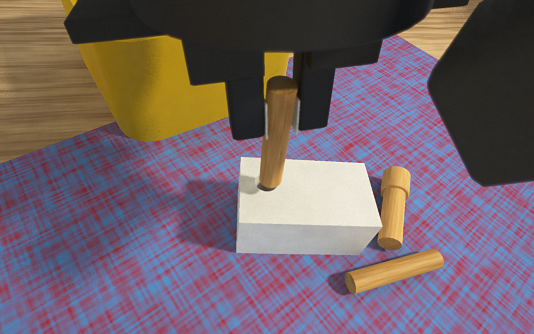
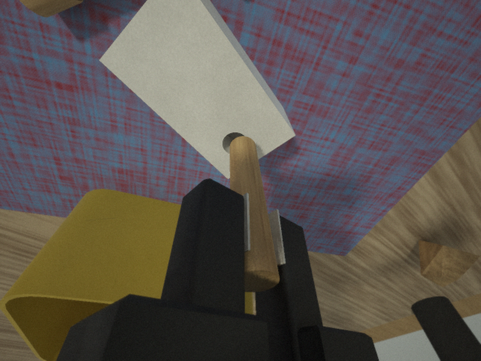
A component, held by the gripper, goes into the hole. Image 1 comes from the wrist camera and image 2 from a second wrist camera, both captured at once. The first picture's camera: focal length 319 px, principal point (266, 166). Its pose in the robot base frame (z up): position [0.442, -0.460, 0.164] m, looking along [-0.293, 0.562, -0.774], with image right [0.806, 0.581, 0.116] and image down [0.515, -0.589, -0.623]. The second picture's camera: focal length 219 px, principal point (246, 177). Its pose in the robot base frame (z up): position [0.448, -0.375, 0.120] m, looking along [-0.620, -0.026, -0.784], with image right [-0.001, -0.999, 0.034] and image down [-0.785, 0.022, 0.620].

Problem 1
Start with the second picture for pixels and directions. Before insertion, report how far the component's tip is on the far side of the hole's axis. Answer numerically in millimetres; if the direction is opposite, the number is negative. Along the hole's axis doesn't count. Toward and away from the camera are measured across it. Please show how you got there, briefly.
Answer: The second picture: tip at (242, 147), hole at (235, 144)
The first picture: tip at (270, 178), hole at (266, 181)
Let g be the gap along the axis, d the offset away from the second picture's camera, and s the offset to the right in the second picture
s ≈ 3.2 mm
In the second picture it looks 1.4 mm out along the axis: 0.5 g + 0.87 d - 0.03 s = 1.4
In the first picture it looks 1.6 mm across the axis (right is positive): -0.89 d - 0.46 s = 1.6
Solving: g = 9.0 mm, d = -3.5 mm
=> -3.5
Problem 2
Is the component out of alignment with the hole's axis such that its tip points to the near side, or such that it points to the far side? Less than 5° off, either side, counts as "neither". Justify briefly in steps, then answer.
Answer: If it were straight, the component would be seen about 31° from end-on
It's seen about 33° from end-on
Its tail end leans 33 - 31 = 2° to the far side, so its tip points to the near side
=> neither
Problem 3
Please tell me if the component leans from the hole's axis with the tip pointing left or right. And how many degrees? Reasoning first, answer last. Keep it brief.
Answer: Tip at (242, 147)
50 mm back along its center line: (253, 263)
If it were straight, that would be at (247, 259)
The difference has a component of 6.3 px right
At about 4.27 px/mm, that's 6.3 / 4.27 = 1.5 mm
Its tail end leans asin(1.5 / 50) = 2° that way, so its tip points left
=> Left, 2°
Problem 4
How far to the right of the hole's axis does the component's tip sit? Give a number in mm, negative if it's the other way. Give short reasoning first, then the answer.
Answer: Tip at (242, 147), hole at (235, 144)
Gap along the axis ≈ 9.1 mm
Pushed straight in, it lands at (242, 137)
Its miss has a component of 7.1 px right
Scale that way ≈ 2.24 px/mm
Offset = 7.1 / 2.24 = 3.2 mm
=> 3.2
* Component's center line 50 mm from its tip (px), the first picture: (281, 94)
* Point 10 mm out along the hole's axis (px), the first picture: (268, 169)
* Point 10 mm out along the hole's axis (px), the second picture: (235, 156)
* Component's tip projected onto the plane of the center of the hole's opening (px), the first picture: (268, 189)
